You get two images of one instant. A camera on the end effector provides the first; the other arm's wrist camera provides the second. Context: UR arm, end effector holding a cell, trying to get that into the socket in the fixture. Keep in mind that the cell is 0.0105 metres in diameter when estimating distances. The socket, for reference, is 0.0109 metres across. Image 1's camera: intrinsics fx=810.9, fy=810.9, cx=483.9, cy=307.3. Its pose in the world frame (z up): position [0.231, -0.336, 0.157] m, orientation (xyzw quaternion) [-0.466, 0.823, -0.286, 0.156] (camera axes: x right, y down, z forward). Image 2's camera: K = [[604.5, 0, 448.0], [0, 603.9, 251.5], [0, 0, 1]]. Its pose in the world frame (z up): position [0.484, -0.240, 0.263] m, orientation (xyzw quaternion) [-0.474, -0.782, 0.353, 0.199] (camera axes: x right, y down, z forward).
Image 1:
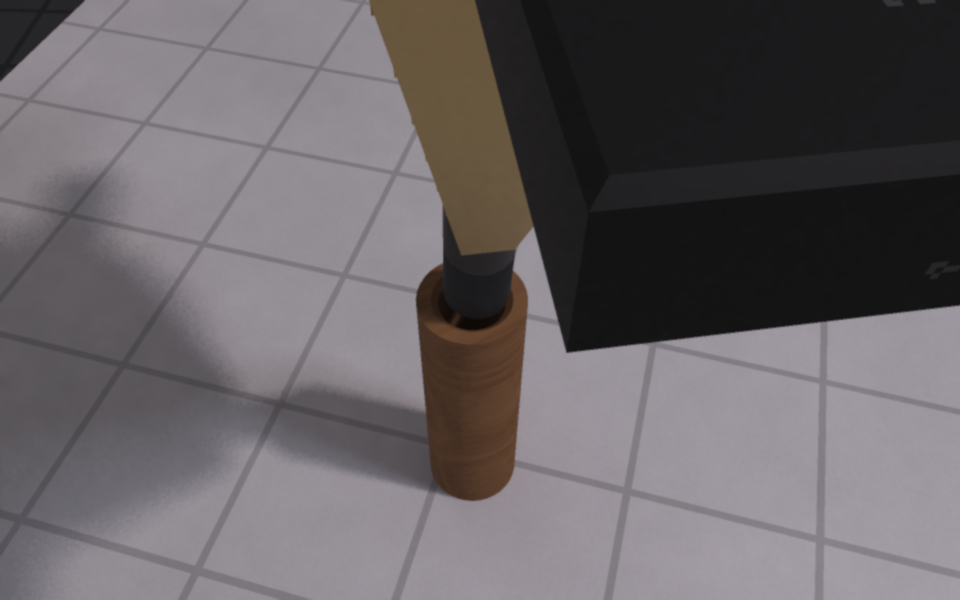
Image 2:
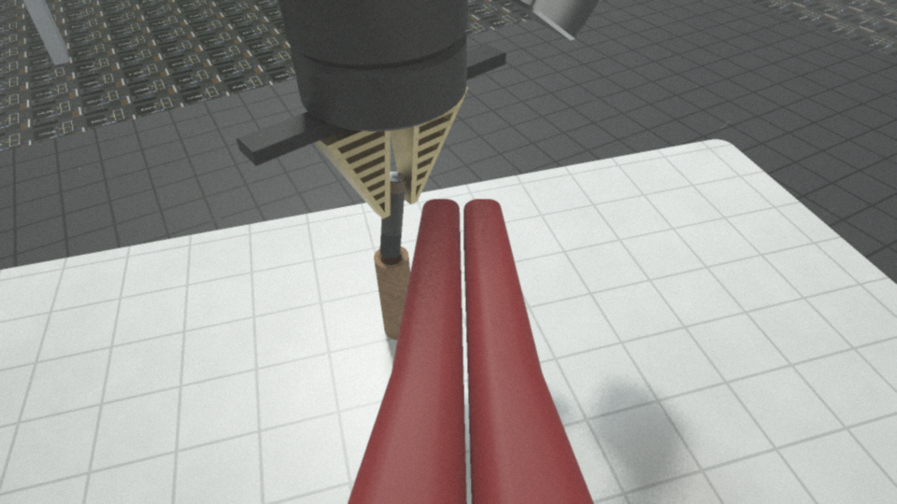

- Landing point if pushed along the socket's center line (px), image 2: (390, 255)
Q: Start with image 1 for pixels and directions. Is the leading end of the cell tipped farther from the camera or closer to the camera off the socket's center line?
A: Farther
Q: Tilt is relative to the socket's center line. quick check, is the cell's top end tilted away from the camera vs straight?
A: no
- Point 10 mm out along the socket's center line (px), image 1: (471, 256)
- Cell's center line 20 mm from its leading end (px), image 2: (392, 219)
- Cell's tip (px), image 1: (476, 290)
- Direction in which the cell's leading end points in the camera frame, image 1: [-0.04, 0.47, 0.88]
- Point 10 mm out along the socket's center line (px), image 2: (389, 241)
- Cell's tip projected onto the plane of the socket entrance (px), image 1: (476, 298)
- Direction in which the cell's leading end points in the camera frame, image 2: [-0.11, 0.81, 0.58]
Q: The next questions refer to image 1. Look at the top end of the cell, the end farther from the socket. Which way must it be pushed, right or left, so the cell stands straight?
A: Left
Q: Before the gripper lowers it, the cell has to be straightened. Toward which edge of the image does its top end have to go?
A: Left
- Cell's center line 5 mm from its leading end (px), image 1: (477, 274)
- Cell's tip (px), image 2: (390, 252)
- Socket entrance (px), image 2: (391, 256)
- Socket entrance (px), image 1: (472, 298)
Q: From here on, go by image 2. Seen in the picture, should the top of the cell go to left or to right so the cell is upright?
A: left
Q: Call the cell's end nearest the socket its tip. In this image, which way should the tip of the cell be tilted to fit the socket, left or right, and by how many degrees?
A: Right, 8 degrees
